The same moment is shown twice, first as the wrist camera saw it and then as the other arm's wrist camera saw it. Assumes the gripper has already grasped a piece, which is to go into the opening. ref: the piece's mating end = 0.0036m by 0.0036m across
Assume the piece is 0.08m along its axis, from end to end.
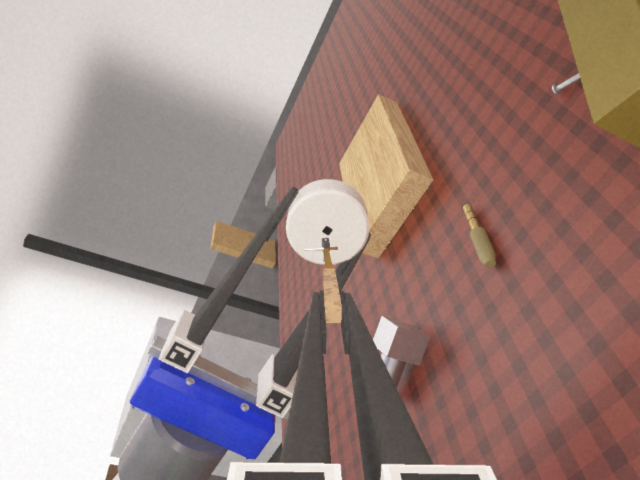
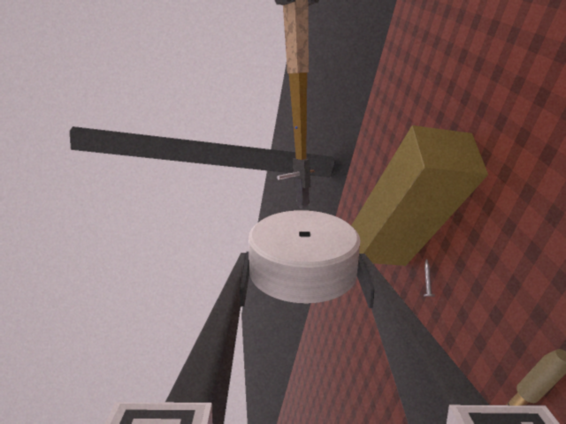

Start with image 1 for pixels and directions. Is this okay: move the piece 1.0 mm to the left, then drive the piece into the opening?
No. That move goes the wrong way. Tilt the piece's rear end 2° to the left and 10° further from the camera, pivoting on its leading end. Roll it 34° clockwise, as seen from its rear end. Move the piece 1.0 mm to the right. Then slide it straight in.
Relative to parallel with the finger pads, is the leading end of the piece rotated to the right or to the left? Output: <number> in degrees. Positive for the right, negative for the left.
0
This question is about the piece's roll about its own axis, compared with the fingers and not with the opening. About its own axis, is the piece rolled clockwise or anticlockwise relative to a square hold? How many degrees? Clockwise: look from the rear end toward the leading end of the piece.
Hard to tell from this view: probably between 3° clockwise and 31° anticlockwise. A closer look or another angle would help.
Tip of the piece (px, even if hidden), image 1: [325, 240]
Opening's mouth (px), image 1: [327, 230]
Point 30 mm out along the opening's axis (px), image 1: [327, 260]
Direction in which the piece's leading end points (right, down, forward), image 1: [-0.01, -0.29, 0.96]
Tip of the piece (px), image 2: [303, 207]
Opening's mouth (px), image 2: [304, 234]
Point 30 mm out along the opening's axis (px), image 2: [307, 157]
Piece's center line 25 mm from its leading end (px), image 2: [300, 137]
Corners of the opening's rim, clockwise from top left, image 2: [298, 231], [310, 231], [310, 236], [299, 236]
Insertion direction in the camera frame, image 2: [-0.01, 0.90, 0.44]
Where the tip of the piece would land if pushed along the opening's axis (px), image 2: [302, 234]
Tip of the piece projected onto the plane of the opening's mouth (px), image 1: [325, 230]
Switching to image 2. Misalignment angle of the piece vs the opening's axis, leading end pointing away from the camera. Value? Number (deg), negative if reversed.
-9
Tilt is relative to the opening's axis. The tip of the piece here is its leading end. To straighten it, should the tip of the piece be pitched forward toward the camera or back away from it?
The tip should be pitched back away from the camera.
